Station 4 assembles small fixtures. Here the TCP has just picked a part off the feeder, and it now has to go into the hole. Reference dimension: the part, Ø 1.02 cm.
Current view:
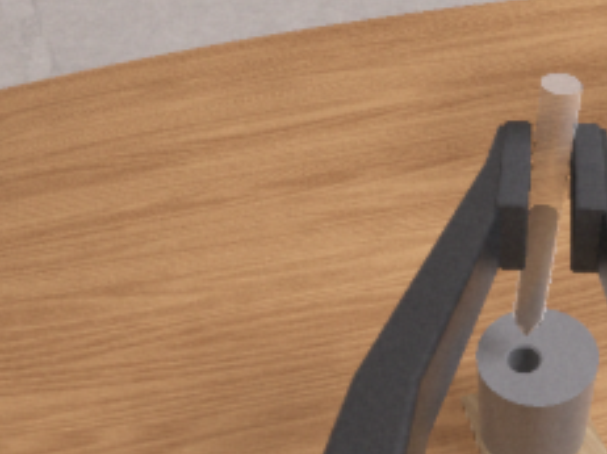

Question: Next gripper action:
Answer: Swing the part's rear end 4° to the left, pivoting on its tip. Move the part 2.8 mm nearer to the camera. Then guide it straight in.
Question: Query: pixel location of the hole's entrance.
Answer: (523, 358)
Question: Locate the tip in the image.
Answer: (525, 332)
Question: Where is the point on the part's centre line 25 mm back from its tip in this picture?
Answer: (533, 284)
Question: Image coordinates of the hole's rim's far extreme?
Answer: (524, 345)
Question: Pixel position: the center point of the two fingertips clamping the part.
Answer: (551, 153)
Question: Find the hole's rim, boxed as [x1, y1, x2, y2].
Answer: [507, 345, 539, 371]
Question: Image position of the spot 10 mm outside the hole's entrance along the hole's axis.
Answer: (524, 341)
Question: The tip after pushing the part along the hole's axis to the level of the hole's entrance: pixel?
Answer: (524, 352)
